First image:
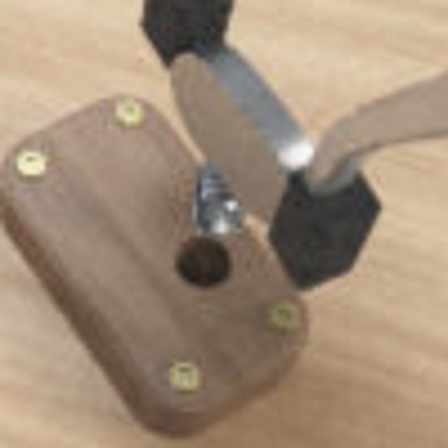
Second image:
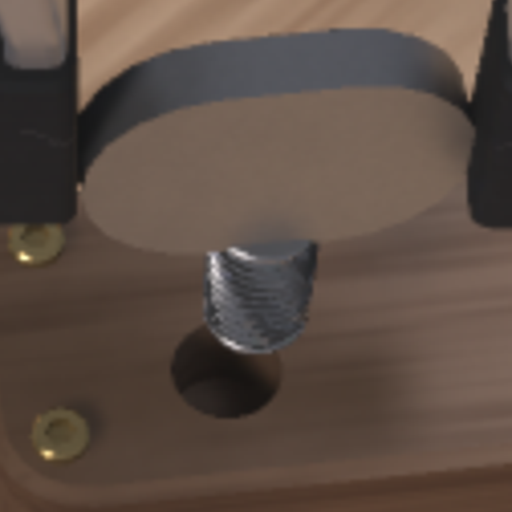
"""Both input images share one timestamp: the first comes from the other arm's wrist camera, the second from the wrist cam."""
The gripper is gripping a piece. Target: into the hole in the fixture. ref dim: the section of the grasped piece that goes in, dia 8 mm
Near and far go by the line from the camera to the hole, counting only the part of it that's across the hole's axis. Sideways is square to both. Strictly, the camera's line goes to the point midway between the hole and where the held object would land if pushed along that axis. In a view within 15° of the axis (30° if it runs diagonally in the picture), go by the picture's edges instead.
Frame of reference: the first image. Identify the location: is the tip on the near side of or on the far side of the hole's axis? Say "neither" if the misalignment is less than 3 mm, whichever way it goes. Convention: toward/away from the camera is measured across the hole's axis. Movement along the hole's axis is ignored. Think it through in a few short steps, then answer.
The first image: tip at (217, 213), hole at (203, 262)
The second image: tip at (255, 310), hole at (226, 369)
Let g be the gap along the axis, d the offset away from the first image's camera, and s the offset to the right in the first image
s ≈ -0.2 mm
In the first image it looks 7.1 mm out along the axis: 0.47 g + 0.88 d = 7.1
In the second image it looks 4.6 mm out along the axis: 0.48 g - 0.55 d - 0.68 s = 4.6
Solving: g = 11.5 mm, d = 1.9 mm
So: neither

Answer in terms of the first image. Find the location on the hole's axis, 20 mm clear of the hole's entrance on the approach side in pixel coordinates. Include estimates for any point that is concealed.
(224, 196)

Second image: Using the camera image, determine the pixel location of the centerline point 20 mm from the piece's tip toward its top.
(271, 160)

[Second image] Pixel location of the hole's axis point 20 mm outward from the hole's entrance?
(239, 234)

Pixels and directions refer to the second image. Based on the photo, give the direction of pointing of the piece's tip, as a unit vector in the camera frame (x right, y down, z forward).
[0.03, 0.48, 0.88]

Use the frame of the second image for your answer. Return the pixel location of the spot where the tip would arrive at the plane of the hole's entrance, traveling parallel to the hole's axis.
(247, 383)

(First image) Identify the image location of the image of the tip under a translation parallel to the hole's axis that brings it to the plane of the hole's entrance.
(205, 250)
